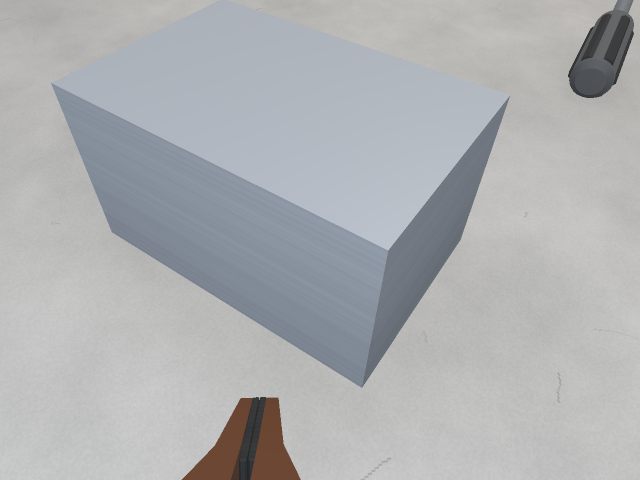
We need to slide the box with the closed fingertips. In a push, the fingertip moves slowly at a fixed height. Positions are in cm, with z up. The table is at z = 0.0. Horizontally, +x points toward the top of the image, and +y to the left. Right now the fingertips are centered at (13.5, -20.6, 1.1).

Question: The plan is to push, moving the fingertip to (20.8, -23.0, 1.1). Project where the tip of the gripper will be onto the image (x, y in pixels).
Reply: (348, 215)

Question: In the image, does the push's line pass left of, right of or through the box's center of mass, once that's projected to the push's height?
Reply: Right of it

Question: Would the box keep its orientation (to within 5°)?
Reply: No.
